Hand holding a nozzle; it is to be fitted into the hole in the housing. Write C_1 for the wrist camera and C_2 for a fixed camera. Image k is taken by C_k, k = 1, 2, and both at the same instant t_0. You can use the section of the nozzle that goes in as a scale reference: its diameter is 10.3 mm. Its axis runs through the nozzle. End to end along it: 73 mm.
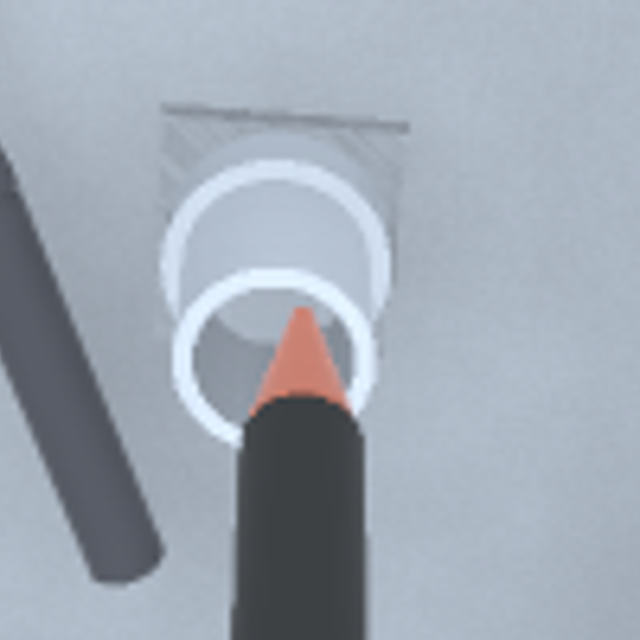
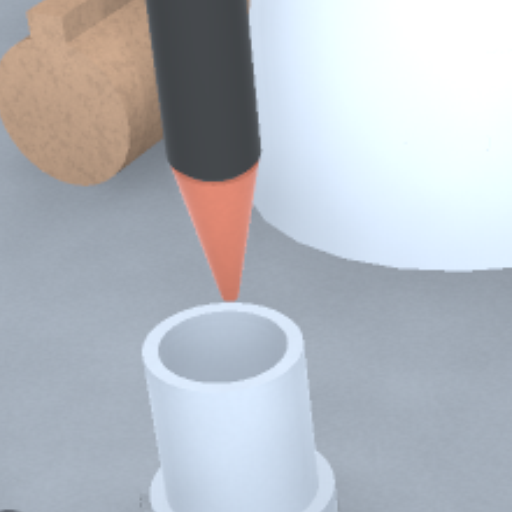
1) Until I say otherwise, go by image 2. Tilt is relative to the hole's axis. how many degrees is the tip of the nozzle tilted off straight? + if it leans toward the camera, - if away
-7°

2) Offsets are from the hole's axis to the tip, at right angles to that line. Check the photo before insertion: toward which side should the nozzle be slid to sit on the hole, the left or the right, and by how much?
The left, 1.6 mm

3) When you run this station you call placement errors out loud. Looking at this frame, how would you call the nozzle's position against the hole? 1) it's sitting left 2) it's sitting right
2

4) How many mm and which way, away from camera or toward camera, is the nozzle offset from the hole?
6.5 mm away from the camera.
